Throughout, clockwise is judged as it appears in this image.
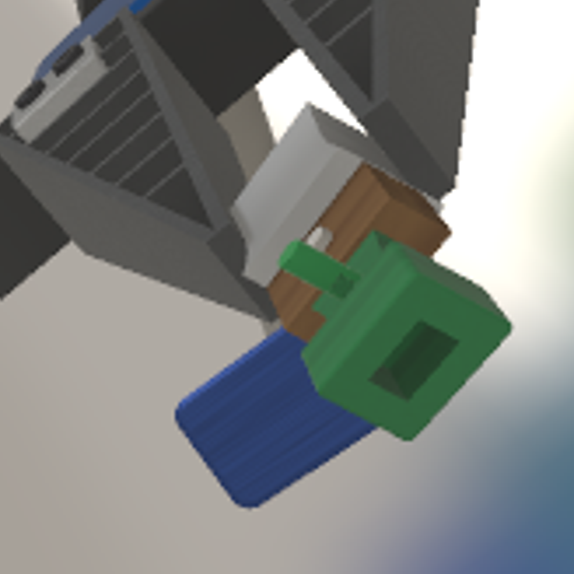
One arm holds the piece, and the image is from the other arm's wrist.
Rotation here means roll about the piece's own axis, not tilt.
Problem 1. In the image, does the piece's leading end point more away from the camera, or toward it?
toward

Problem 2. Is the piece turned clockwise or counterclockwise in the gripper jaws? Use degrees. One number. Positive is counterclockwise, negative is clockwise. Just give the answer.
18.8

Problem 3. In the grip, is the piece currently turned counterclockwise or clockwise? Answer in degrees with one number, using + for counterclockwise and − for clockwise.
18.8
